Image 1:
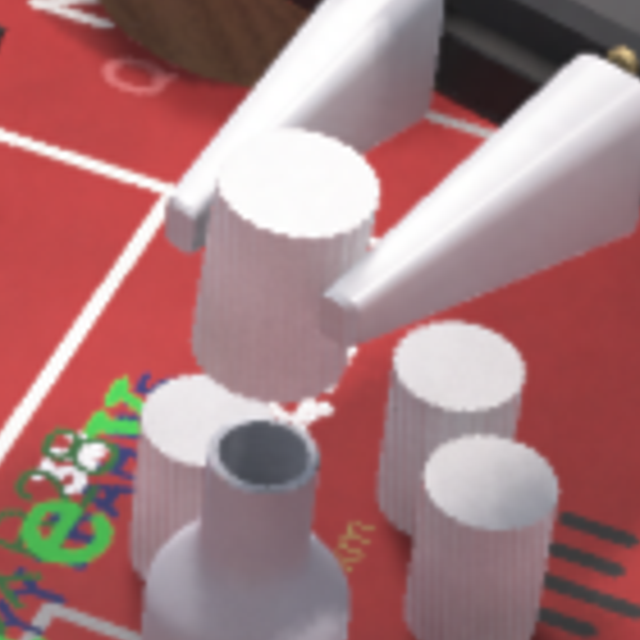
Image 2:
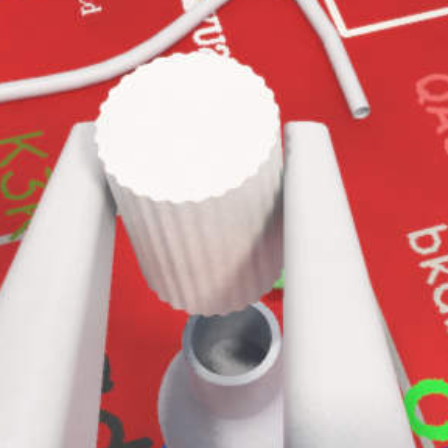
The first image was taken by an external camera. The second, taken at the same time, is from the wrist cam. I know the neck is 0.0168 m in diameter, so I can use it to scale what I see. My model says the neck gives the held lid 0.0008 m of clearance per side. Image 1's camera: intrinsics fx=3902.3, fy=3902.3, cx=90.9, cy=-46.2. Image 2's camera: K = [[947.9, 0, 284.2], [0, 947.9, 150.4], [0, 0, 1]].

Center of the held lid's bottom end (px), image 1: [269, 349]
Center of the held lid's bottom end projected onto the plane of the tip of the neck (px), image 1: [255, 471]
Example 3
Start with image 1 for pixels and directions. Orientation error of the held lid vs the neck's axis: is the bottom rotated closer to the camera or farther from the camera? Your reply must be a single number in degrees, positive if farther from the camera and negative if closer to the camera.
1
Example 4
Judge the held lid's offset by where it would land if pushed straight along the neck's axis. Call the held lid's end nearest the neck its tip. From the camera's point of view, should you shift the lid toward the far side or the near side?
The far side
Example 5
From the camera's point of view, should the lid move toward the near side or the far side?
Toward the far side.
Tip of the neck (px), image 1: [263, 453]
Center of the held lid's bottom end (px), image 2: [214, 246]
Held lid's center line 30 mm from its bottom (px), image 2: [189, 132]
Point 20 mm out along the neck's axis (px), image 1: [274, 353]
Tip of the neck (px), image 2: [231, 337]
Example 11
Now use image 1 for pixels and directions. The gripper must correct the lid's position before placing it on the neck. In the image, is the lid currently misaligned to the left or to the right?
To the left
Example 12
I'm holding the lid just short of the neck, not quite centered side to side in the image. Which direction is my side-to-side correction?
Rightward.
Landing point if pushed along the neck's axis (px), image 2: [223, 316]
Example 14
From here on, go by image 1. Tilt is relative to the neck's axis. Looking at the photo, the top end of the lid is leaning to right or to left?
right
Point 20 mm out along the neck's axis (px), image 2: [225, 283]
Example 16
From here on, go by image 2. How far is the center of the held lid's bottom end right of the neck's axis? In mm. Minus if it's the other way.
-1.0
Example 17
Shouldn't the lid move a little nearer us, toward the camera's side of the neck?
Yes
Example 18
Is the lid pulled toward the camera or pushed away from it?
pushed
